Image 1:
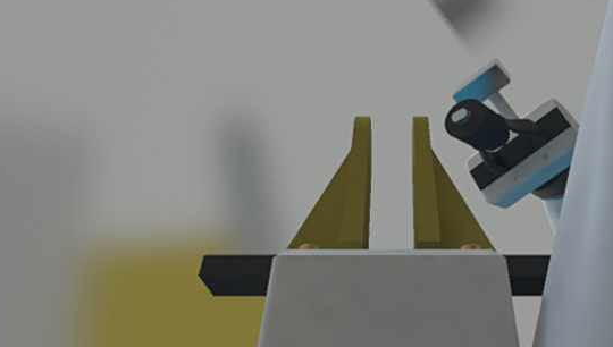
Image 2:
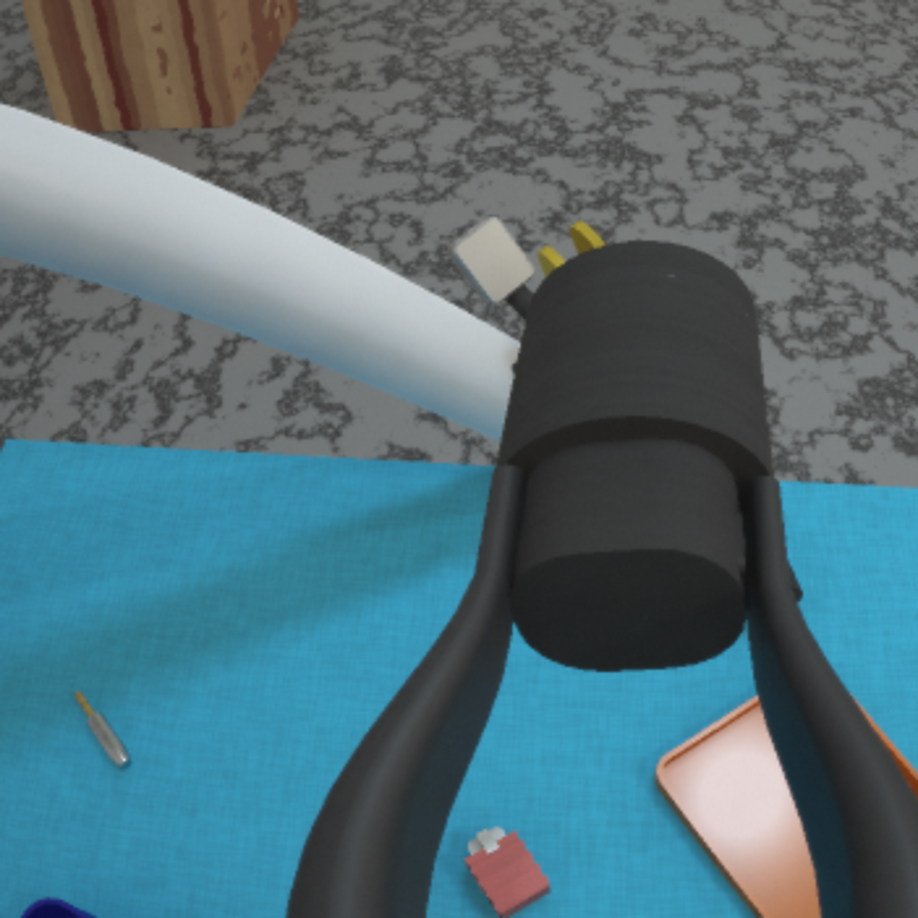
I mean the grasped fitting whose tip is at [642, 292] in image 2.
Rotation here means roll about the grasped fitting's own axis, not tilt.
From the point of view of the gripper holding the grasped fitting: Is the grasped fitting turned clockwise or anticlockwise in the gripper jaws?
Anticlockwise
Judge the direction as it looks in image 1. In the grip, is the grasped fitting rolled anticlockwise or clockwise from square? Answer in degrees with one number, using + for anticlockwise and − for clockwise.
-10
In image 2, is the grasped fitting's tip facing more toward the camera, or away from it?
Away
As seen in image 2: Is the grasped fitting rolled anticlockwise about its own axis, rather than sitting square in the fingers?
Yes
